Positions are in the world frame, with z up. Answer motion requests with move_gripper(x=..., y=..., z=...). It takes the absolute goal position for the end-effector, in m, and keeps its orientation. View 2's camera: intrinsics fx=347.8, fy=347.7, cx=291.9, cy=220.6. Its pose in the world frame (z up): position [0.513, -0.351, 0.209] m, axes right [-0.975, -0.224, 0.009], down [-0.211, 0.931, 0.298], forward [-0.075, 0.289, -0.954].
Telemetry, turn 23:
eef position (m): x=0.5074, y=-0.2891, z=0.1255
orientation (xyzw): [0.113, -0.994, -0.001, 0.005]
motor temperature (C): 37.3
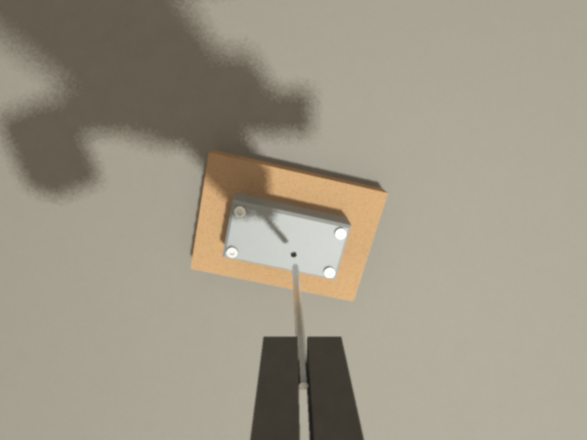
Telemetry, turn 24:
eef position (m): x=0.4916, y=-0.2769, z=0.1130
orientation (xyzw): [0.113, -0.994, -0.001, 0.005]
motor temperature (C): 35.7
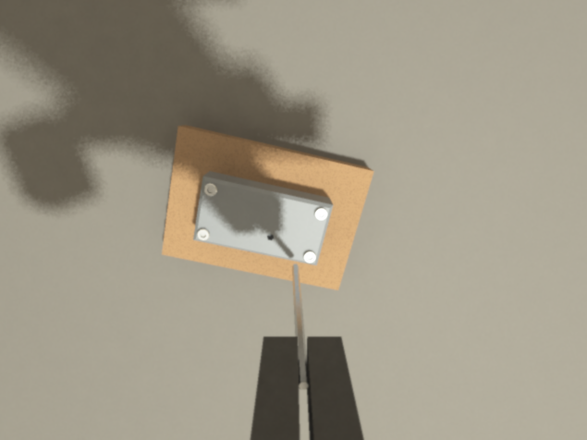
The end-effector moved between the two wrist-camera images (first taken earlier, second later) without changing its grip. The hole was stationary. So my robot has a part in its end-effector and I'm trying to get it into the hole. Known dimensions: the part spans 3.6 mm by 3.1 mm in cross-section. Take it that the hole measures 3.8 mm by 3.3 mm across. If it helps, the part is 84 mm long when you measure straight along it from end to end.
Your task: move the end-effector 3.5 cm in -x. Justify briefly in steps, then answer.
Now at x=0.4916, y=-0.2769, z=0.1130
Move by x=-0.0350, y=0.0000, z=0.0000
x: 0.4916 - 0.0350 = 0.4566
y: -0.2769 + 0.0000 = -0.2769
z: 0.1130 + 0.0000 = 0.1130
Answer: move_gripper(x=0.4566, y=-0.2769, z=0.1130)
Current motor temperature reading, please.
35.7 C
